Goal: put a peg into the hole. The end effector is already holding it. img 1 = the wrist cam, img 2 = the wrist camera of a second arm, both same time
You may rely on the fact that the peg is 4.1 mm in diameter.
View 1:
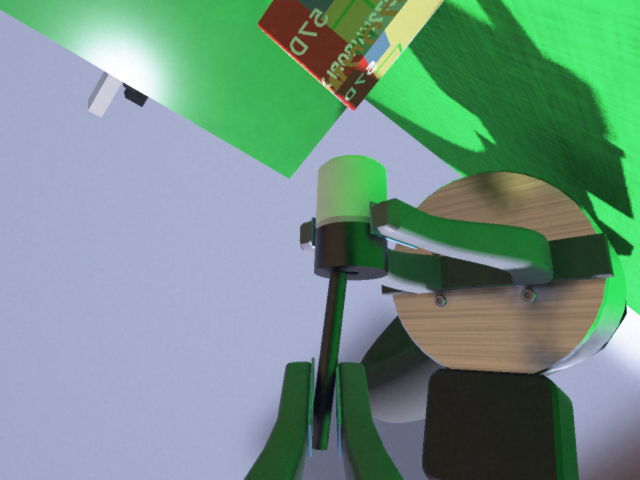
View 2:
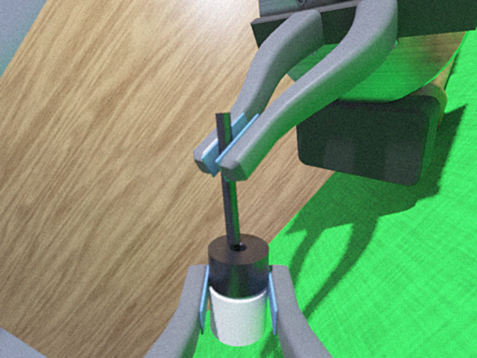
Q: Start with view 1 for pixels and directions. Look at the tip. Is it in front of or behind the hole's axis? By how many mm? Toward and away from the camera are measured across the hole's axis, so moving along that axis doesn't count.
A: 1 mm in front
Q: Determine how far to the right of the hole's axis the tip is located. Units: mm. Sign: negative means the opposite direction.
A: -3
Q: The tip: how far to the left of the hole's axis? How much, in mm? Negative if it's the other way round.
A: 3
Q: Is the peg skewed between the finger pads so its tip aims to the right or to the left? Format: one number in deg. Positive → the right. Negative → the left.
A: 7.1
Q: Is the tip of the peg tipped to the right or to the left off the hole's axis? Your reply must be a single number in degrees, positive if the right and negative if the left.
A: 5.6
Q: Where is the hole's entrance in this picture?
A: (350, 273)
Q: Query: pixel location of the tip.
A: (338, 273)
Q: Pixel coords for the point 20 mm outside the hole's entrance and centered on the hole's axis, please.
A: (349, 361)
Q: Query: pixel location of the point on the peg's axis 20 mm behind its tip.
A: (328, 362)
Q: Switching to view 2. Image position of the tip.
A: (233, 241)
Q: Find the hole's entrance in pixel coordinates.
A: (238, 247)
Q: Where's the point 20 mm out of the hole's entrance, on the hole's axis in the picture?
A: (238, 179)
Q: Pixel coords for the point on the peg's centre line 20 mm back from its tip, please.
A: (228, 175)
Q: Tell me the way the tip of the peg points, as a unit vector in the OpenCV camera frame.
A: [0.08, 0.97, 0.21]
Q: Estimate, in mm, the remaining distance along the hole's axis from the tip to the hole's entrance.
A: 0 mm
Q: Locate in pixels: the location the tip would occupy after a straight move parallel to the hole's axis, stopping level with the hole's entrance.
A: (233, 242)
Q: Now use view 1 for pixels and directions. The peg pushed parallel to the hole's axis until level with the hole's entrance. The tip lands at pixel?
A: (339, 272)
